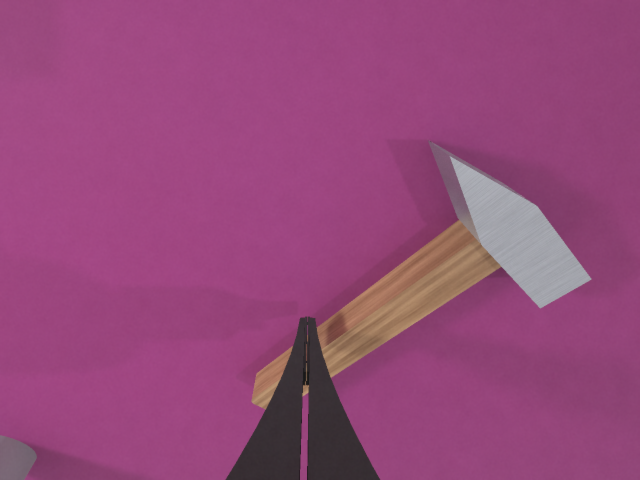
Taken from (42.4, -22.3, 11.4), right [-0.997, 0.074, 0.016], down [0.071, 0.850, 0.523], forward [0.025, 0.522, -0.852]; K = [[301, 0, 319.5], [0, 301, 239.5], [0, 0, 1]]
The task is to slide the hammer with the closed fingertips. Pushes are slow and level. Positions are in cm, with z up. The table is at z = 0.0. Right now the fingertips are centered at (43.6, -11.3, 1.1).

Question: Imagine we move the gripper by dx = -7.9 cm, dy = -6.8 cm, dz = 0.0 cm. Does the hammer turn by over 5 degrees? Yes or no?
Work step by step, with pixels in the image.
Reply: The push goes from (307, 323) to (507, 176).
In the image, it goes mostly right.
The center of mass is at (490, 246).
The push's line passes above the center of mass.
Pushing right, above the center of mass, turns it clockwise.
Answer: Yes

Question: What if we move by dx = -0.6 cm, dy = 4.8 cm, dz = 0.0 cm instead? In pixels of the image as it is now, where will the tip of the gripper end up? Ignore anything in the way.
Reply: (325, 381)

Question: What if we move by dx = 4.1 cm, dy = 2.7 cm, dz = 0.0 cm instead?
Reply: (235, 364)

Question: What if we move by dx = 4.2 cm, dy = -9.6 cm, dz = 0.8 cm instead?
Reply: (138, 127)

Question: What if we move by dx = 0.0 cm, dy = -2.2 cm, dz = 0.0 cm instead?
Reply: (302, 289)
